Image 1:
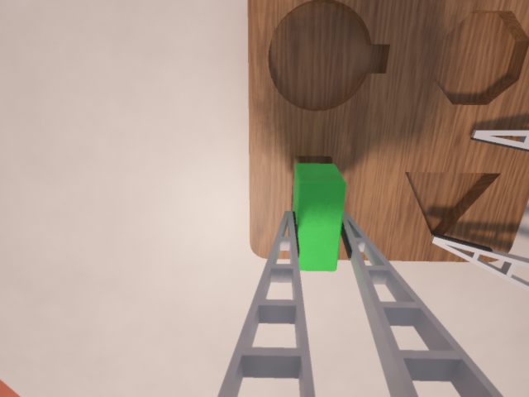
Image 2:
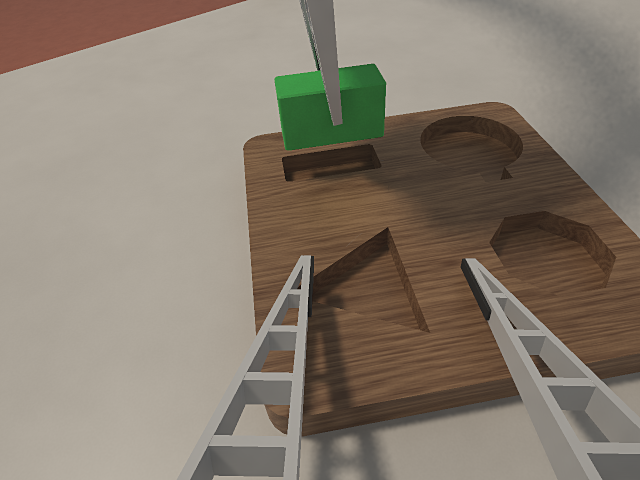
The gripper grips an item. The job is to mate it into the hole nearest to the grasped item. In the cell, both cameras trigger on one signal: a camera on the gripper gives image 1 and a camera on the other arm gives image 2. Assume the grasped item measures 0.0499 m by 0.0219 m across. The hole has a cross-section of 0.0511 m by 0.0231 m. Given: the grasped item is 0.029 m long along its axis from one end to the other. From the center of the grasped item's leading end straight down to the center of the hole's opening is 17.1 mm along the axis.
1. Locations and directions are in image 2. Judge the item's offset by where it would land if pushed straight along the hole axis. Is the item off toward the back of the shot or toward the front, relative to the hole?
Toward the back

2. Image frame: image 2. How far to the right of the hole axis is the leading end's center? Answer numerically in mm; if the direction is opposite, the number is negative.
1.4

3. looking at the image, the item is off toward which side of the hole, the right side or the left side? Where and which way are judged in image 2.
the right side

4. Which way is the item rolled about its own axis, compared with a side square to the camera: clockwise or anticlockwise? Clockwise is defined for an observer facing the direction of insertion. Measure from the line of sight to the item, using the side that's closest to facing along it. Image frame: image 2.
Anticlockwise

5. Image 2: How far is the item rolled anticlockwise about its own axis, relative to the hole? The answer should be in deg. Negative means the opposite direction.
0

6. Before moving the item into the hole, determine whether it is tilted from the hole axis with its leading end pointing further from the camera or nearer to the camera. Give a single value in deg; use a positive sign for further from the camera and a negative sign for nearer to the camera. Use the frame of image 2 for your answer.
0

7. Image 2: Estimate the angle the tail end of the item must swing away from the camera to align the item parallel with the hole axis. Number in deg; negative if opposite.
0

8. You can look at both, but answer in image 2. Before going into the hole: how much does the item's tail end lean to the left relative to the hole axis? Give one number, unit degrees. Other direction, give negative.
0
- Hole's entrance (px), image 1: (310, 196)
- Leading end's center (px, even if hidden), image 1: (312, 205)
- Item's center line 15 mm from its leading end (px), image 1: (315, 217)
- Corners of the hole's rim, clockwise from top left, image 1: (293, 155), (332, 156), (325, 232), (289, 232)
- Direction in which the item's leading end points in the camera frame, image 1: [0.01, -0.39, 0.92]
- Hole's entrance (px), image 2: (330, 162)
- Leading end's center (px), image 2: (331, 133)
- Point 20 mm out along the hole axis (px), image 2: (328, 129)
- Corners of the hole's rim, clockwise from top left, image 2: (281, 157), (371, 143), (382, 167), (285, 182)
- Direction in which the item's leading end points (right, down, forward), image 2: [0.06, 0.70, 0.71]
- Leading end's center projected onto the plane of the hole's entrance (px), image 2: (333, 160)
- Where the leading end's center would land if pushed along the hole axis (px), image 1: (308, 193)

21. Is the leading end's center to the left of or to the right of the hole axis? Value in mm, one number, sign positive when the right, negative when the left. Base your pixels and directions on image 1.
-0.4
